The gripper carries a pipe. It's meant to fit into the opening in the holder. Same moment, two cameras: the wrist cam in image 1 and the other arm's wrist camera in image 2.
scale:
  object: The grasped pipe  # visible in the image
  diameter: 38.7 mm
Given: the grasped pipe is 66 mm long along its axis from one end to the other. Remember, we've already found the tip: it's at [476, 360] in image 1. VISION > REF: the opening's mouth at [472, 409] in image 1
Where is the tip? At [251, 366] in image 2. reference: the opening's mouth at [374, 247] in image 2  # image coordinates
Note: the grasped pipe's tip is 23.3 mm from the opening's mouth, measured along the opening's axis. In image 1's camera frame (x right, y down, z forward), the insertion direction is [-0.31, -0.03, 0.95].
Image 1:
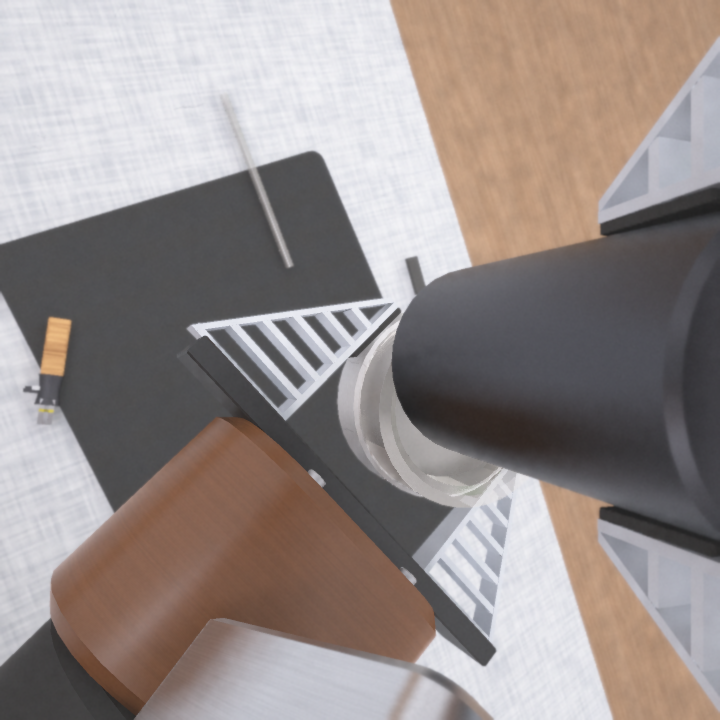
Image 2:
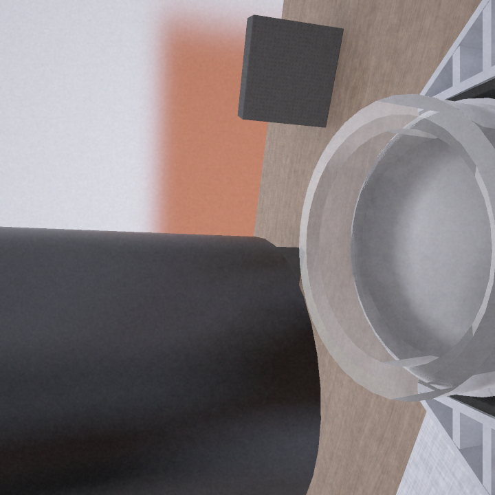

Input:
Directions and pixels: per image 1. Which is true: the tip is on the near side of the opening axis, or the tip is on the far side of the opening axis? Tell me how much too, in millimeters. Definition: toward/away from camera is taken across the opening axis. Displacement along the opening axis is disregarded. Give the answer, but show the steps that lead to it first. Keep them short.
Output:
Image 1: tip at [476, 360], opening at [472, 409]
Image 2: tip at [251, 366], opening at [374, 247]
Let g be the gap along the axis, d the offset away from image 1's camera, and s the offset downward in image 1
s ≈ -11.0 mm
In image 1 it looks -1.2 mm out along the axis: 0.49 g + 0.87 d + 0.06 s = -1.2
In image 2 it looks 17.5 mm out along the axis: 0.76 g + 0.41 d - 0.5 s = 17.5
Solving: g = 23.2 mm, d = -13.7 mm
Final answer: Near side, 13.7 mm
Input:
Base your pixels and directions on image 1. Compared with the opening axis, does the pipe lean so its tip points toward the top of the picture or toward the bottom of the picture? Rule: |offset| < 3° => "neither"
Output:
neither
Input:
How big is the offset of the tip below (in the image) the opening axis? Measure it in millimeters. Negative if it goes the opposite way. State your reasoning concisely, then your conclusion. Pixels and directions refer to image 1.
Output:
Tip at [476, 360], opening at [472, 409]
Gap along the axis ≈ 23.3 mm
Pushed straight in, it lands at [429, 358]
Its miss has a component of 44.2 px toward the top of the picture
Scale that way ≈ 4.01 px/mm
Offset = 44.2 / 4.01 = 11.0 mm
Final answer: -11.0
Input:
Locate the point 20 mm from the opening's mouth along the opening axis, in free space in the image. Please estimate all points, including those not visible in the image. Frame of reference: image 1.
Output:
[516, 418]
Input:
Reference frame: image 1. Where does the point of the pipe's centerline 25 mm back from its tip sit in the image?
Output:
[554, 365]
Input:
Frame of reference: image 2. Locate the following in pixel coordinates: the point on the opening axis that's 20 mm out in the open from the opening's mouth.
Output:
[270, 248]
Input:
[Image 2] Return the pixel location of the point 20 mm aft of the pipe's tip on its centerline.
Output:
[110, 378]
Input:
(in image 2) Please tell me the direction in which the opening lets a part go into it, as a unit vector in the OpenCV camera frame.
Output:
[0.92, 0.00, 0.40]
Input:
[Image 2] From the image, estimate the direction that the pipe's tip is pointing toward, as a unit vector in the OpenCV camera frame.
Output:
[0.93, 0.03, 0.37]
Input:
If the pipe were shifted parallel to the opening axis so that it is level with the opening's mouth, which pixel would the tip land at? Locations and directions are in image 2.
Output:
[375, 350]
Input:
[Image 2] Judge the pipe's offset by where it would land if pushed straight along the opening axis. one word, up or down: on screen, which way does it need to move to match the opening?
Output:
up
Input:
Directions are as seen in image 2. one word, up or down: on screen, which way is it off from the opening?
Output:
down
